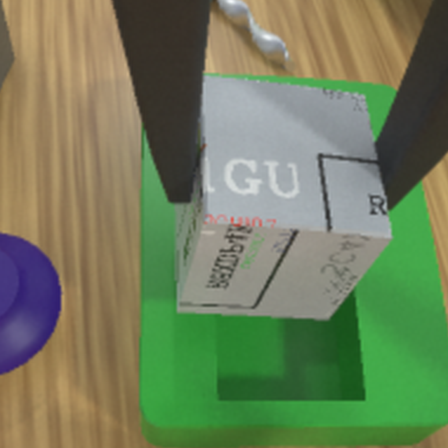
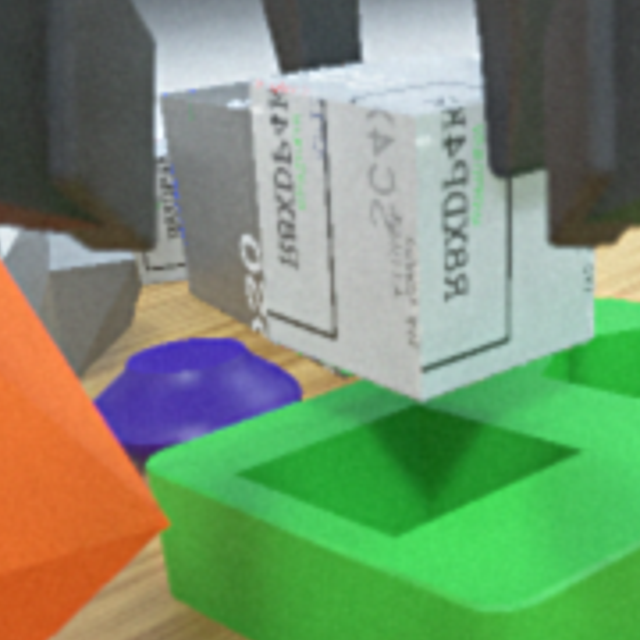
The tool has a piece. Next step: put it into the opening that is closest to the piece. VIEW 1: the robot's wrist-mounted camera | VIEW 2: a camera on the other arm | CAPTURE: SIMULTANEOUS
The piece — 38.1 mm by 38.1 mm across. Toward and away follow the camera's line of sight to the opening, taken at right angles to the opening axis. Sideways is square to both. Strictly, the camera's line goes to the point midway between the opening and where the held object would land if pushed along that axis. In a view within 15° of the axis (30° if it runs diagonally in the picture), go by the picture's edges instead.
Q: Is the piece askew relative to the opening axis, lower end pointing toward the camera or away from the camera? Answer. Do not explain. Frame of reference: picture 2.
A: Away

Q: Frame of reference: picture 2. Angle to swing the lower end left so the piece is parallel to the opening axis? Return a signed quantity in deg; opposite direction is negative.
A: -3.9

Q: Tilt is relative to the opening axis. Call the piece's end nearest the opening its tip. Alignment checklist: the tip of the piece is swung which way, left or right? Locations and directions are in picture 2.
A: left

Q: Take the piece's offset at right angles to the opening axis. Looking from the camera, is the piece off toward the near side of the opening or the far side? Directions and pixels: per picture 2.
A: Far side

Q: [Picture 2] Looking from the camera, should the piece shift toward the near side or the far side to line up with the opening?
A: Near side

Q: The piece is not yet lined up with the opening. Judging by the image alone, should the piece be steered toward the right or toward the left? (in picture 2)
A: Toward the left
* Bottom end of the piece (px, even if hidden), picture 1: [249, 248]
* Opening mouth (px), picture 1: [288, 329]
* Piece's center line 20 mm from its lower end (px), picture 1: [267, 207]
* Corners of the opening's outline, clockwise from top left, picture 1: [213, 262], [351, 266], [366, 400], [217, 400]
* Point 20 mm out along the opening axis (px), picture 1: [303, 298]
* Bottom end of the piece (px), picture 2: [429, 342]
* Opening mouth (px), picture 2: [407, 462]
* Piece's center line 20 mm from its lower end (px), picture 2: [427, 224]
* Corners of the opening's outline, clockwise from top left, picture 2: [232, 474], [416, 403], [585, 450], [394, 538]
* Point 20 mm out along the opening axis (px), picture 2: [394, 339]
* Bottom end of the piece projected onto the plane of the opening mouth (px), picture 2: [436, 416]
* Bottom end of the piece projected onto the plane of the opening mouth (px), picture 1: [243, 272]
